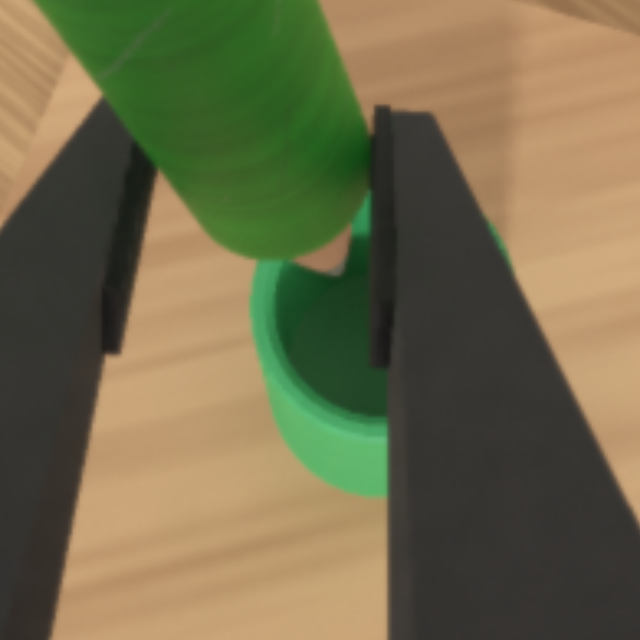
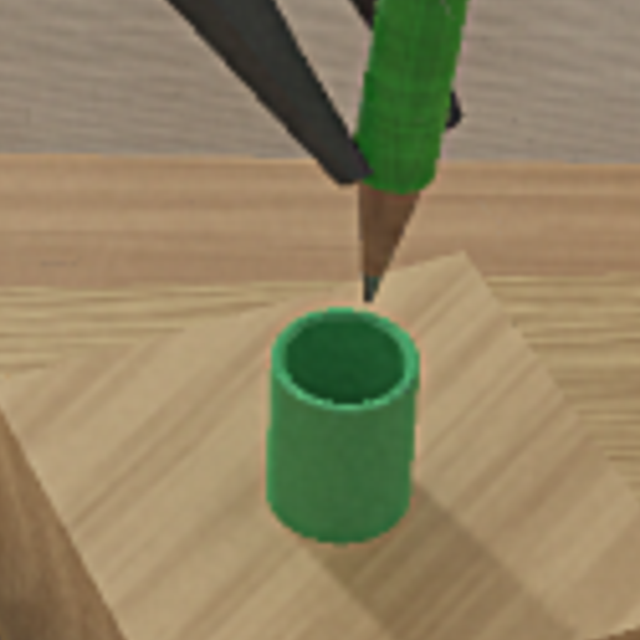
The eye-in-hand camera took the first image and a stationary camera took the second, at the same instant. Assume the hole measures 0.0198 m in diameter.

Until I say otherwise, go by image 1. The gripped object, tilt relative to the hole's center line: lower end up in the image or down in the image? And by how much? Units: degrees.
0 degrees
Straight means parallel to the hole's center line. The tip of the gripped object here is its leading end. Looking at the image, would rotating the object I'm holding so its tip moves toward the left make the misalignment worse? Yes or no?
No
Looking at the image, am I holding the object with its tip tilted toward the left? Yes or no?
No
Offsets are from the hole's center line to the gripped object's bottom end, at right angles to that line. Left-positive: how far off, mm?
4 mm
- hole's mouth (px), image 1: (384, 299)
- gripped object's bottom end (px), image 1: (335, 267)
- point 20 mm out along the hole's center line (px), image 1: (385, 234)
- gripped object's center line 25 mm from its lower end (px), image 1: (283, 173)
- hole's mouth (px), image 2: (345, 357)
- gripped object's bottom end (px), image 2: (367, 301)
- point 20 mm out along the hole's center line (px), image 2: (350, 265)
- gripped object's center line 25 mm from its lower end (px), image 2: (390, 177)
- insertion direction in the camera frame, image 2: [0.01, 0.79, 0.62]
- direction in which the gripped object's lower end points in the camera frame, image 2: [-0.10, 0.83, 0.55]
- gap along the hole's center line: 10 mm
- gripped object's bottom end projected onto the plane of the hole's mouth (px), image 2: (365, 346)
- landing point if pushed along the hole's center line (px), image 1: (337, 297)
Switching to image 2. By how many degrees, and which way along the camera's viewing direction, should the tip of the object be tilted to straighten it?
5° away from the camera
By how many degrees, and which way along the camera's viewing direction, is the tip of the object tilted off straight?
5° toward the camera
